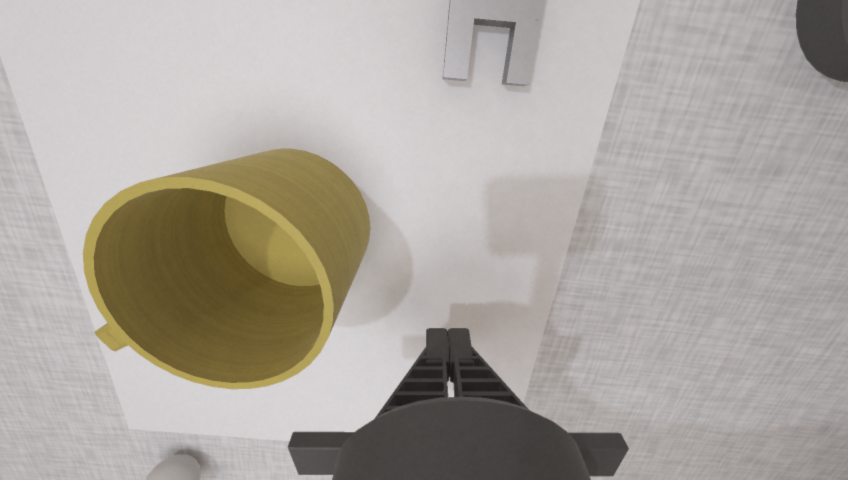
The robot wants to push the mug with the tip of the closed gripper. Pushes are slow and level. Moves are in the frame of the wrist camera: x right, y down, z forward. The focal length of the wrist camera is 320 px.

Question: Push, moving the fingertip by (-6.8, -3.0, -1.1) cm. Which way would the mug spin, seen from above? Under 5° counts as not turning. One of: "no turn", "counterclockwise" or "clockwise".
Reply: no turn

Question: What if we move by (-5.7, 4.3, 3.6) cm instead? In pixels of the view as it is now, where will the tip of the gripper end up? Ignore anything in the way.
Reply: (351, 389)

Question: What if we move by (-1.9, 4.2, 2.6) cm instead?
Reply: (411, 395)

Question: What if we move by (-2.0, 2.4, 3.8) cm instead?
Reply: (410, 358)

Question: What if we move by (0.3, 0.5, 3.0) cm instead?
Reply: (448, 332)
